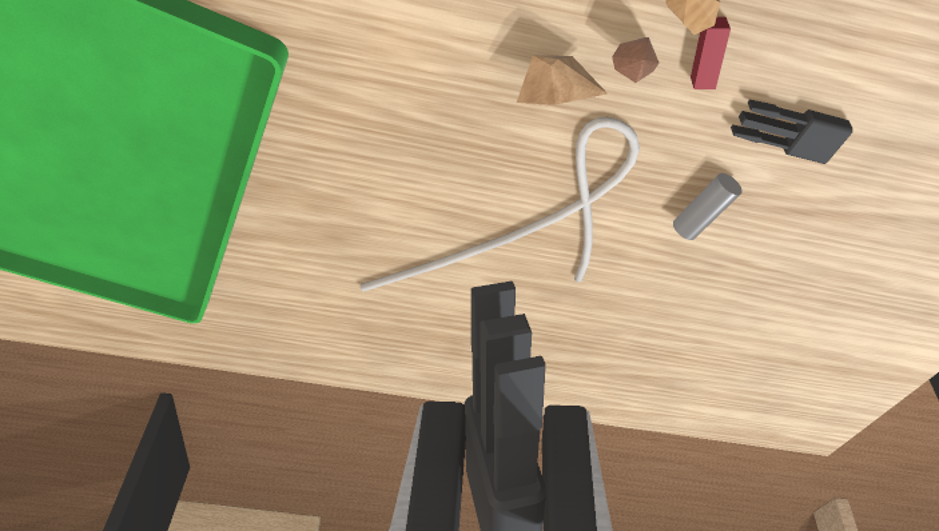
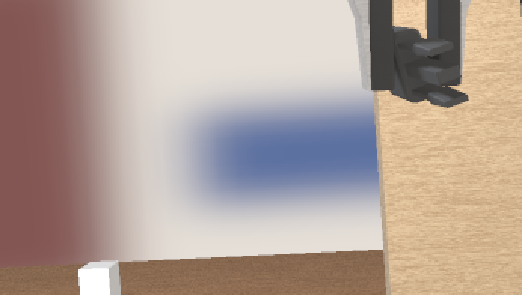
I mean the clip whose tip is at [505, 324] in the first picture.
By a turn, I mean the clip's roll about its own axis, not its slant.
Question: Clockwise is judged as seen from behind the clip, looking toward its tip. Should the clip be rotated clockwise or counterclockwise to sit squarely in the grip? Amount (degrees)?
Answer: counterclockwise, 16 degrees

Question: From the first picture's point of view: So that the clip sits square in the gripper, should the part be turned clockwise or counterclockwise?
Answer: clockwise

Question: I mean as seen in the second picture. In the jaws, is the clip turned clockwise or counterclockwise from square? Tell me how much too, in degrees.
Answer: counterclockwise, 16 degrees

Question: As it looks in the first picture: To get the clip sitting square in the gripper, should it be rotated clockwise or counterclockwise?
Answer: clockwise
